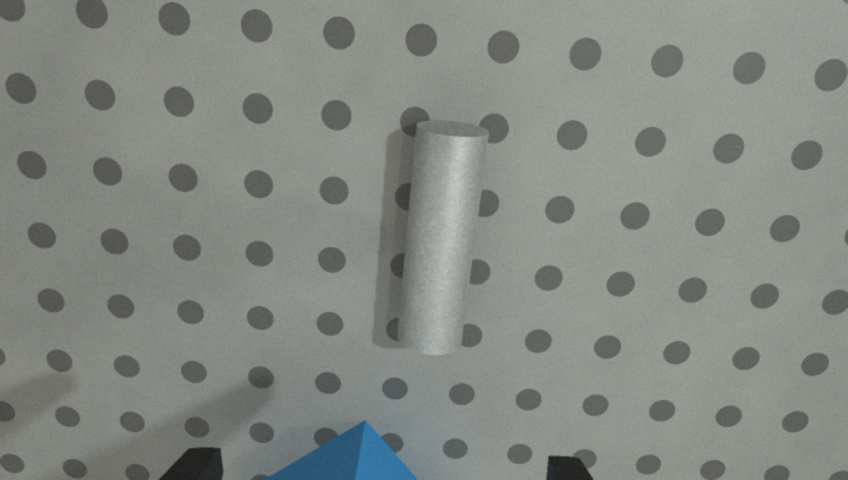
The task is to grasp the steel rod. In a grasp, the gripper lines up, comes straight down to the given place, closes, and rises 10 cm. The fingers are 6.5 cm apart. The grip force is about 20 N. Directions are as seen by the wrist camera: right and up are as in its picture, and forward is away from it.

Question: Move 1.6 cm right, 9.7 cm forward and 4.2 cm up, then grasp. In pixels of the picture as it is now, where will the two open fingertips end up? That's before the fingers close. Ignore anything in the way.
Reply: (352, 245) and (539, 249)

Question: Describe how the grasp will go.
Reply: It slips out of the fingers as they lift.

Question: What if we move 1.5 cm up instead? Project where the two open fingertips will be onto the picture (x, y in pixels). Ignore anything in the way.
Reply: (222, 383) and (547, 391)

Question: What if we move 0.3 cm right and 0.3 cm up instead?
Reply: (237, 446) and (562, 454)

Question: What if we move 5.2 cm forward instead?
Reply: (279, 398) and (511, 403)

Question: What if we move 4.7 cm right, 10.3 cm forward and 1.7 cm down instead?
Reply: (441, 412) and (624, 416)
